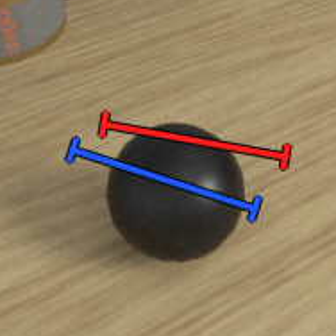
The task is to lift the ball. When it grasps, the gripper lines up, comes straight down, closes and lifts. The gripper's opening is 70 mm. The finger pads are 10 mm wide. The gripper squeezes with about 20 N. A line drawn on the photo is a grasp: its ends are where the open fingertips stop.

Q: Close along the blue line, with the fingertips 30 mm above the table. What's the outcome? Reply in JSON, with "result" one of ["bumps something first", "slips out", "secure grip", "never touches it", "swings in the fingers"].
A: {"result": "secure grip"}
